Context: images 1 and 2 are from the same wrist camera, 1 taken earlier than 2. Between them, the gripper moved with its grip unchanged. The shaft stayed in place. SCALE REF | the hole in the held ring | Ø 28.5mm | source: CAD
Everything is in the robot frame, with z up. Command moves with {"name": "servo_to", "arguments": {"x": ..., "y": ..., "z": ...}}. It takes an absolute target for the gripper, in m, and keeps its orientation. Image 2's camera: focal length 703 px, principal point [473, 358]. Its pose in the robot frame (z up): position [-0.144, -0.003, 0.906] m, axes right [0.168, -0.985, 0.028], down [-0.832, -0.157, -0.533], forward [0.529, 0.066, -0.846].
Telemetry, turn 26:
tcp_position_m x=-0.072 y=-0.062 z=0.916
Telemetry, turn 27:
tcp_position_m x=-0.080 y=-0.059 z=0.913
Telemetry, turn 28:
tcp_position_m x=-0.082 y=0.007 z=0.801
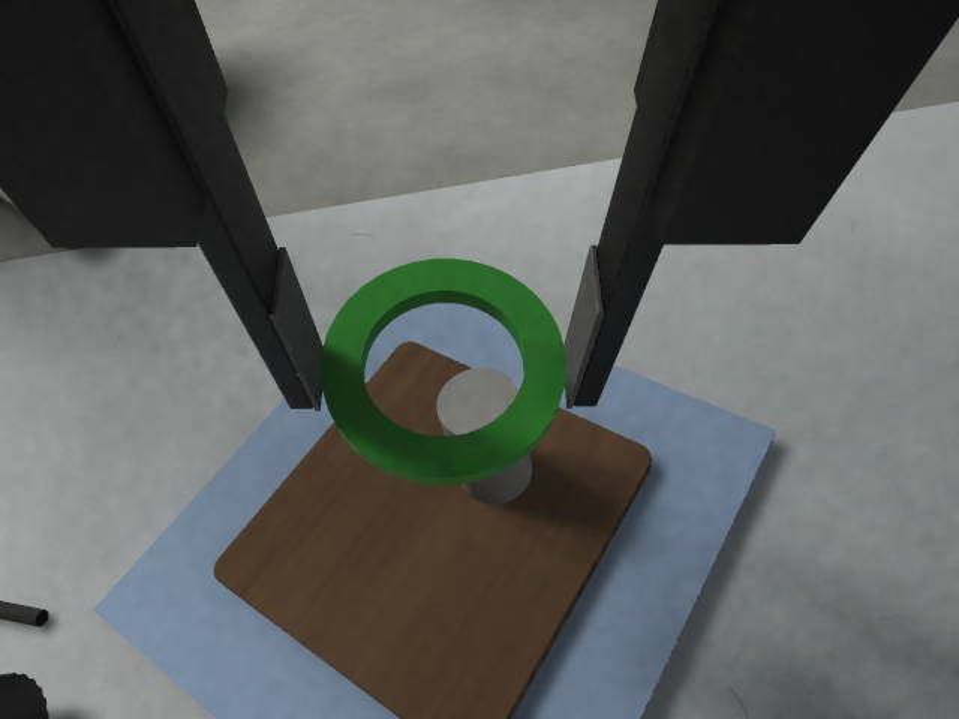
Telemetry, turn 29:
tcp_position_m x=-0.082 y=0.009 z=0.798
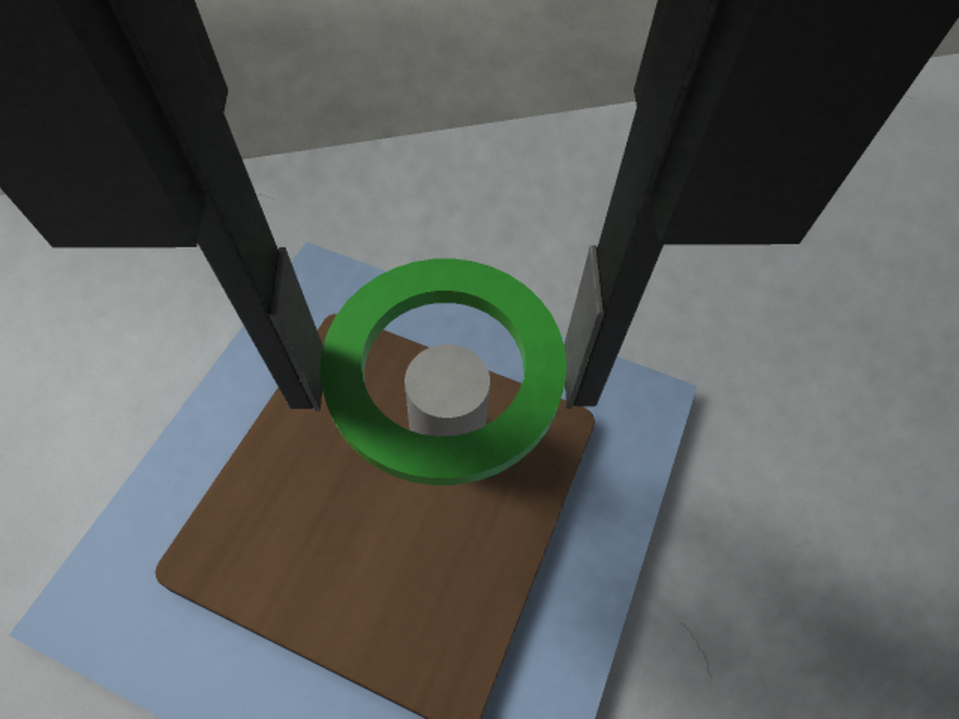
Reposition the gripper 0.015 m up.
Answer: {"name": "servo_to", "arguments": {"x": -0.082, "y": 0.009, "z": 0.813}}

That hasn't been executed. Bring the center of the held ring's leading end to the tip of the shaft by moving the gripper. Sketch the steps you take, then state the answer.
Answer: Now at x=-0.082 y=0.009 z=0.798
Move by x=0.019 y=0.003 z=-0.036
x: -0.082 + 0.019 = -0.063
y: 0.009 + 0.003 = 0.012
z: 0.798 - 0.036 = 0.762
Answer: {"name": "servo_to", "arguments": {"x": -0.063, "y": 0.012, "z": 0.762}}
